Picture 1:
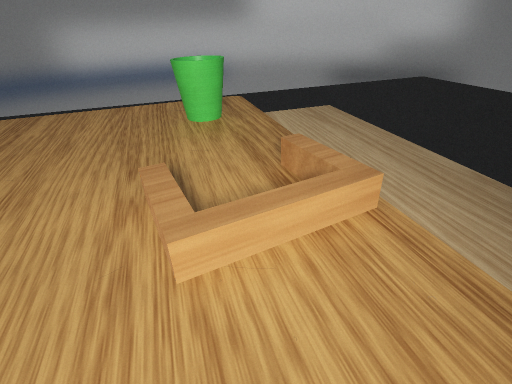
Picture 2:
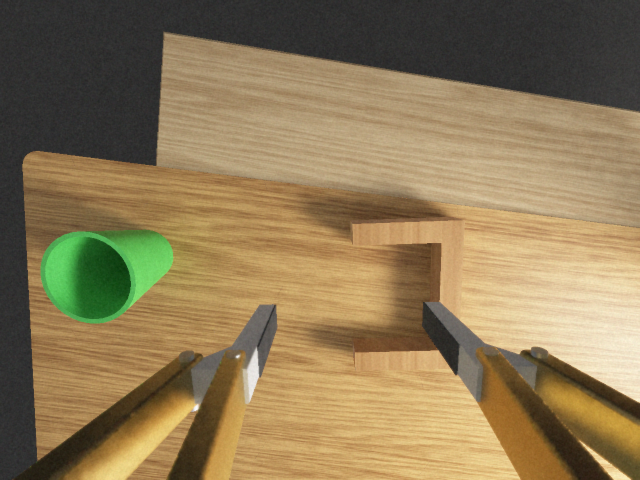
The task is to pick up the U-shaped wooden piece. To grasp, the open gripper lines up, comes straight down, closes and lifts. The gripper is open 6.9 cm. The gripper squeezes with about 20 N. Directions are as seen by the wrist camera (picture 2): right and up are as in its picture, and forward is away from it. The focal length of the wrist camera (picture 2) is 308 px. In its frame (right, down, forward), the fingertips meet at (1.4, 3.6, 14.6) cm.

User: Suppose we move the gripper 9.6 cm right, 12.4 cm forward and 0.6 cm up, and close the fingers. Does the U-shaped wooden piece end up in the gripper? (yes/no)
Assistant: yes
